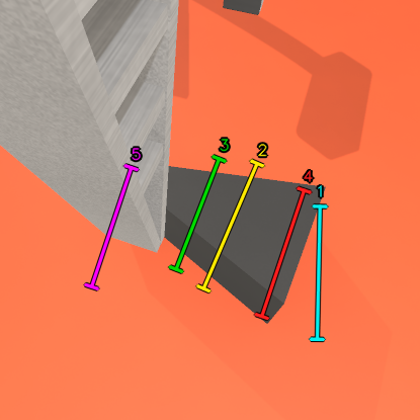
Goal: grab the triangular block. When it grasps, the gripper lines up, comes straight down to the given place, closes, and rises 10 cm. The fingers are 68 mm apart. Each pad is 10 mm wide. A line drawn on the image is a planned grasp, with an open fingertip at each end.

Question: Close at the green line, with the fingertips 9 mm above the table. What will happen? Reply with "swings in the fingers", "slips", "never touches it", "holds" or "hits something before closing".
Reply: holds
